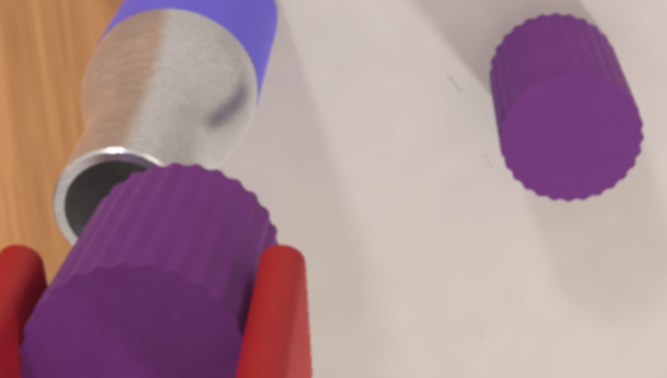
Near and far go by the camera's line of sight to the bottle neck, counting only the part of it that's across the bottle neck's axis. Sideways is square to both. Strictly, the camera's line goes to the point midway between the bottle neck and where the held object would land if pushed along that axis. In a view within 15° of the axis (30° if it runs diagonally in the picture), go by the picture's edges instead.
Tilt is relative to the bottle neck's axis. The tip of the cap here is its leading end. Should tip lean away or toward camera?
toward

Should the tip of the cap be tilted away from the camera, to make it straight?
No

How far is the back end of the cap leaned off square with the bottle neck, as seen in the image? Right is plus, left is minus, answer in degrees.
-2.9°

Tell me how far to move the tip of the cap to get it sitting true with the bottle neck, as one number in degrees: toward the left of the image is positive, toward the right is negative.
2.9°

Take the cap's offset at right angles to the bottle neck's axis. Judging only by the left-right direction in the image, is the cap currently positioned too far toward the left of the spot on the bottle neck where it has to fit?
No
